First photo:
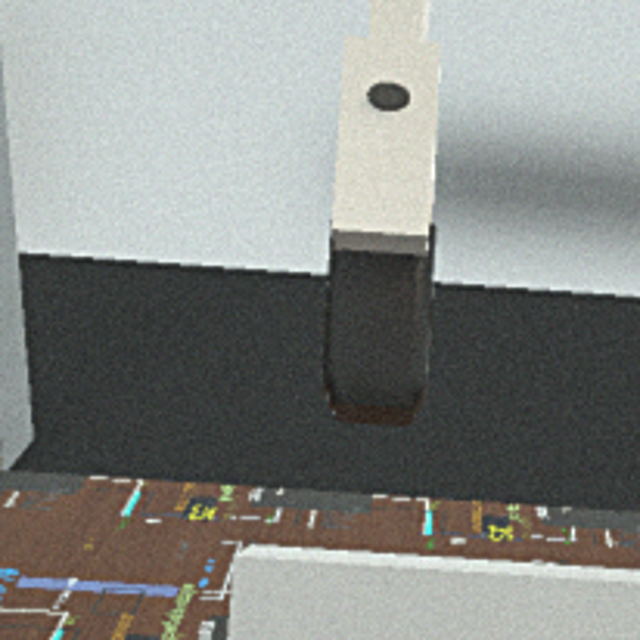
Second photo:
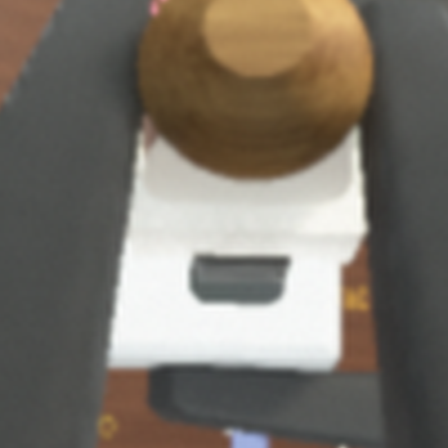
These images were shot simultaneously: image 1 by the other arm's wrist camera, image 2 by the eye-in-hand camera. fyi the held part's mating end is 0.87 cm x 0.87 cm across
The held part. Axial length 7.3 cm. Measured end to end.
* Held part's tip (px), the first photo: (372, 415)
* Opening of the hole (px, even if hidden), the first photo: (360, 565)
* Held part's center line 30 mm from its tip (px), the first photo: (395, 74)
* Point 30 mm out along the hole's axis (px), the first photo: (385, 217)
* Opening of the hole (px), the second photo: (238, 255)
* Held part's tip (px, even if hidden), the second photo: (240, 234)
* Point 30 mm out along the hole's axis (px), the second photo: (243, 203)
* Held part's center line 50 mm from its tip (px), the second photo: (250, 119)
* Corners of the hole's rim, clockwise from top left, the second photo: (189, 204), (288, 206), (287, 306), (186, 304)
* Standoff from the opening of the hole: 13 mm
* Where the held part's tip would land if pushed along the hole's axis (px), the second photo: (238, 254)
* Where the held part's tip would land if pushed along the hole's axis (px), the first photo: (362, 565)

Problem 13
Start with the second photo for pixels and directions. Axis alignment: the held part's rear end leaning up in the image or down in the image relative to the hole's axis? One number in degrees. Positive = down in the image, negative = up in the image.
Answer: 0
